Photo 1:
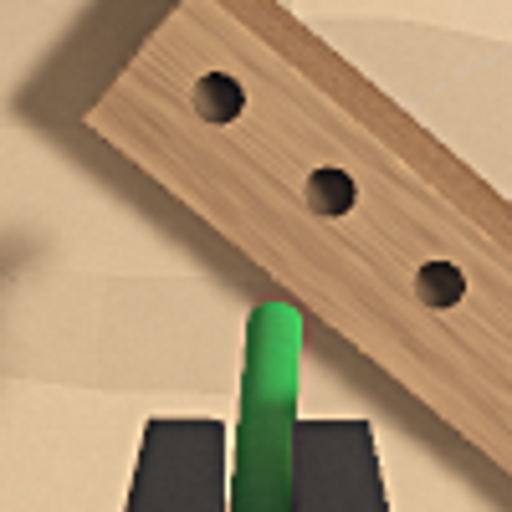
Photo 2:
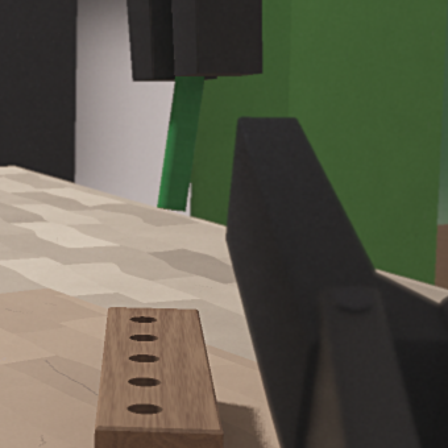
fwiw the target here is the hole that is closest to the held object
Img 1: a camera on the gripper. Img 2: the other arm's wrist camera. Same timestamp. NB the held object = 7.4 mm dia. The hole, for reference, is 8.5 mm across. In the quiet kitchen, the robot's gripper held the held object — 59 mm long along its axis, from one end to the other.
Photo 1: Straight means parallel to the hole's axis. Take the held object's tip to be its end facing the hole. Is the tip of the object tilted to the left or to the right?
The tip is tilted to the left.

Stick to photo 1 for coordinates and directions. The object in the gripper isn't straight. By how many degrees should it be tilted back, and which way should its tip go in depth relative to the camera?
11°, tip away from the camera

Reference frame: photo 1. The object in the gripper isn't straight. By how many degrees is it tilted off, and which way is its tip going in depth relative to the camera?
11°, tip toward the camera

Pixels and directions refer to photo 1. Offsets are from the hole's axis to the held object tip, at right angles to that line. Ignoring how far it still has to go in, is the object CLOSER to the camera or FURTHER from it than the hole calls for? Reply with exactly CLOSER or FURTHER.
FURTHER

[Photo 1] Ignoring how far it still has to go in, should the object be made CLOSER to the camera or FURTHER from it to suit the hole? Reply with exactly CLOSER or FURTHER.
CLOSER

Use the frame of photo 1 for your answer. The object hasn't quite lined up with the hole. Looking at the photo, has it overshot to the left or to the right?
It has overshot to the left.

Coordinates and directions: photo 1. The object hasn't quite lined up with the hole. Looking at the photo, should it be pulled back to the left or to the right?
It should be pulled back to the right.

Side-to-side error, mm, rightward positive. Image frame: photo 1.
-2.2 mm
